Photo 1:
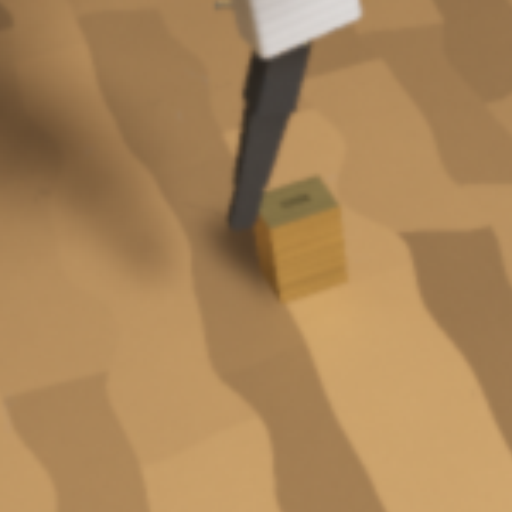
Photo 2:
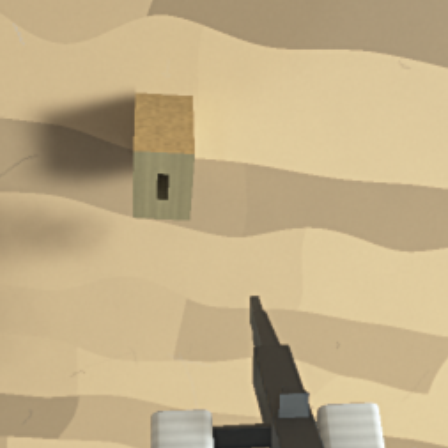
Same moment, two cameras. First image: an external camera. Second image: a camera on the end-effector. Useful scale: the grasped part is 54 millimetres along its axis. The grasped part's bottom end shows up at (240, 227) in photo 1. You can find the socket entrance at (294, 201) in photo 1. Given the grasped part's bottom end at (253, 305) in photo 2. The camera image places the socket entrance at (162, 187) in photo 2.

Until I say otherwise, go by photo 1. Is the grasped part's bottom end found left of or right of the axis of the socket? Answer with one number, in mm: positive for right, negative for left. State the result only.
-9.0

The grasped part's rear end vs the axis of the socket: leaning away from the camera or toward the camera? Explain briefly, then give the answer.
If it were straight, the grasped part would be seen about 51° from end-on
It's seen about 55° from end-on
Its rear end leans 55 - 51 = 4° away from the camera, so its tip points toward the camera
Final answer: Away

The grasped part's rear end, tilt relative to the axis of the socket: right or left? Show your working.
Tip at (240, 227)
20 mm back along its center line: (266, 115)
If it were straight, that would be at (222, 119)
The difference has a component of 43.2 px right
At about 7.1 px/mm, that's 43.2 / 7.1 = 6.1 mm
Its rear end leans asin(6.1 / 20) = 18° that way, so its tip points left
Final answer: Right

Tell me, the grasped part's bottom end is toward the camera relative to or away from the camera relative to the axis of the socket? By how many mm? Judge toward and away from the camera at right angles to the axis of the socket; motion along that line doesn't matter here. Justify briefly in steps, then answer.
Photo 1: tip at (240, 227), socket at (294, 201)
Photo 2: tip at (253, 305), socket at (162, 187)
Let g be the gap along the axis, d the offset away from photo 1's camera, and s the offset to the right in photo 1
s ≈ -9.0 mm
In photo 1 it looks -3.0 mm out along the axis: 0.78 g + 0.63 d + 0.01 s = -3.0
In photo 2 it looks 14.7 mm across the axis (right is positive): -0.95 d + 0.32 s = 14.7
Solving: g = 11.2 mm, d = -18.5 mm
Final answer: 18.5 mm toward

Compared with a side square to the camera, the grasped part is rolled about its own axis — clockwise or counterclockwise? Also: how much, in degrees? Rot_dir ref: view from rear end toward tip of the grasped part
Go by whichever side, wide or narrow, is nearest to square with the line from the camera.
Unclear from this view: somewhere between 1° counterclockwise and 49° counterclockwise. I'd look again from closer, or from another side.
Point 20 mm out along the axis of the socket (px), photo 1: (281, 101)
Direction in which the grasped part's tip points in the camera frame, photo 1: [-0.28, 0.76, 0.58]
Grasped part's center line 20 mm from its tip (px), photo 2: (269, 359)
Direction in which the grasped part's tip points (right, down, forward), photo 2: [-0.09, -0.55, 0.83]
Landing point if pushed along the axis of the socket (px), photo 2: (249, 261)
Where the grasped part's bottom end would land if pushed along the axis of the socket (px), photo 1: (249, 282)

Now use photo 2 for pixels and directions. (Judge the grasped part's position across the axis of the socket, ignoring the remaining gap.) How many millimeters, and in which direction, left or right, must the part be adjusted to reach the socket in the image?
13.6 mm, left

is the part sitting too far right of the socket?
yes
